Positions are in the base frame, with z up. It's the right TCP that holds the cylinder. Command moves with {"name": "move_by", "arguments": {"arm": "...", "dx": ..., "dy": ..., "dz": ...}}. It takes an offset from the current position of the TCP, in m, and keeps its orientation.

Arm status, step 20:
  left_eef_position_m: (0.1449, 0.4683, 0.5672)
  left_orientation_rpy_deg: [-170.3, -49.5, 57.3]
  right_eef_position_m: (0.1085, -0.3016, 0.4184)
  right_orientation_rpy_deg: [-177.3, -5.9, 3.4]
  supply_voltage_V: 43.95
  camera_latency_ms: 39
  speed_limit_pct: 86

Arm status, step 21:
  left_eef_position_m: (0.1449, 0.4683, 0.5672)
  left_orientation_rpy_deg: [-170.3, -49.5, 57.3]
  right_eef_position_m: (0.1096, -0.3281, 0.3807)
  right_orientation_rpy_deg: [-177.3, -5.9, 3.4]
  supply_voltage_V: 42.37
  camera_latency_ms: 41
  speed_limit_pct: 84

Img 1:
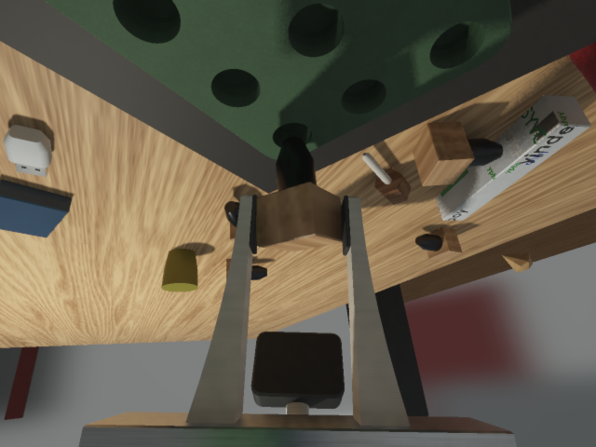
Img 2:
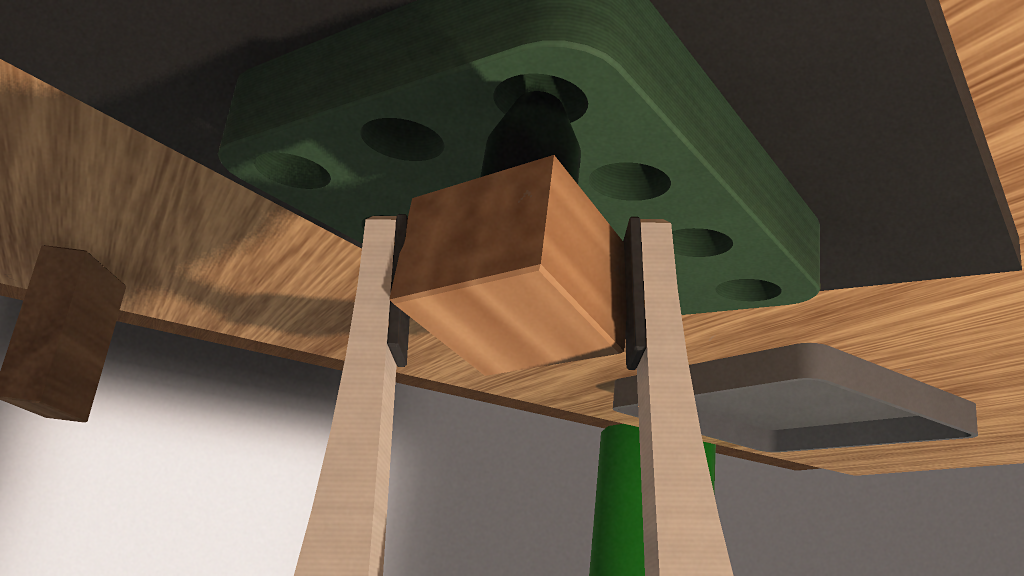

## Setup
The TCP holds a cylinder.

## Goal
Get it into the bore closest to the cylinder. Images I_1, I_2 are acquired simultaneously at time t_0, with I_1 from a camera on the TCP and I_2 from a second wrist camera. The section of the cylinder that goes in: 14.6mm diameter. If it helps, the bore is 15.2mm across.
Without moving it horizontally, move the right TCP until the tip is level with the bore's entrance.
{"name": "move_by", "arguments": {"arm": "right", "dx": 0.0000, "dy": 0.0000, "dz": -0.0019}}

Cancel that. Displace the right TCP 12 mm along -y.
{"name": "move_by", "arguments": {"arm": "right", "dx": 0.0000, "dy": -0.0120, "dz": 0.0000}}
